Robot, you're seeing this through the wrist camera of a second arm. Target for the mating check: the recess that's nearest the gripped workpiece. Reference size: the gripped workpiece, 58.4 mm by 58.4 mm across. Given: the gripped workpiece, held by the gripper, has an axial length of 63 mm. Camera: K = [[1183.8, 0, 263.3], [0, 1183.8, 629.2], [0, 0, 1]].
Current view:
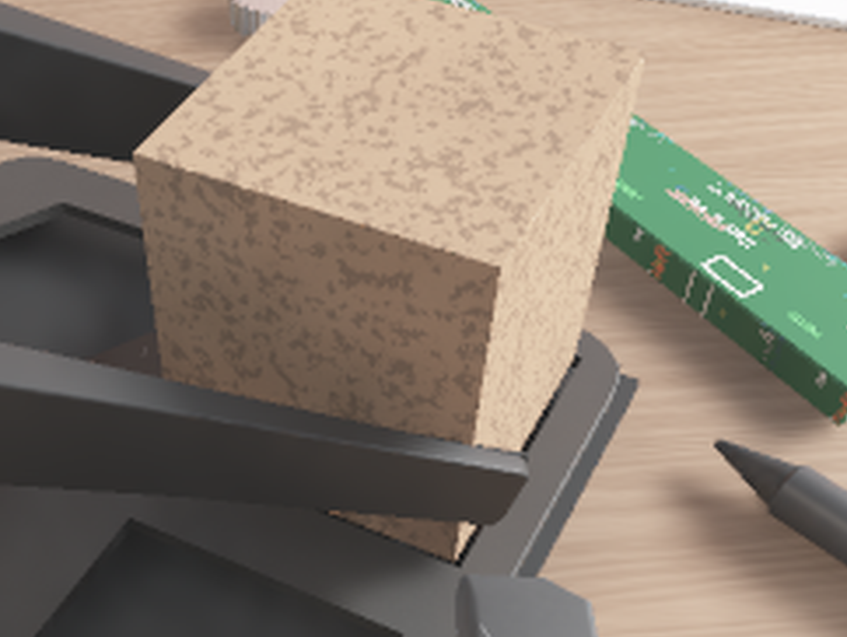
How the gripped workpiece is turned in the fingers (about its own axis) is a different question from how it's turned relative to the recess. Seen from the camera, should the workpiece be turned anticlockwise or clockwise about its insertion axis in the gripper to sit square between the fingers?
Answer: Anticlockwise
